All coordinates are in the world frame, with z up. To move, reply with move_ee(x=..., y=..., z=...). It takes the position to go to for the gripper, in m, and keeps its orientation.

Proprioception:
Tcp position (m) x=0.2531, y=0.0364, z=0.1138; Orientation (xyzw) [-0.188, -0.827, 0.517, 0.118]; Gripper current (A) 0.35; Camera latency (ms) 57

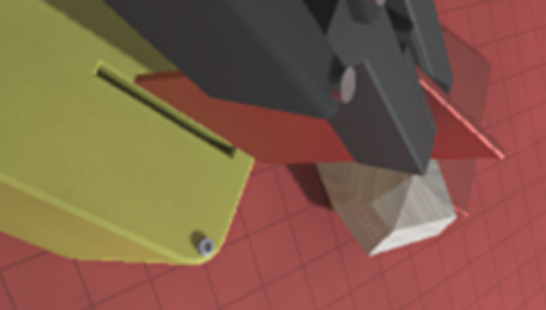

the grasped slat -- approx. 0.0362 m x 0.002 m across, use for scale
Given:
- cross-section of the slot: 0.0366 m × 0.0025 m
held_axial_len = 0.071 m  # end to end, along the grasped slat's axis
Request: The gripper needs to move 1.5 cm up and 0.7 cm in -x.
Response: move_ee(x=0.2461, y=0.0364, z=0.1288)

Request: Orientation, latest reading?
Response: [-0.188, -0.827, 0.517, 0.118]
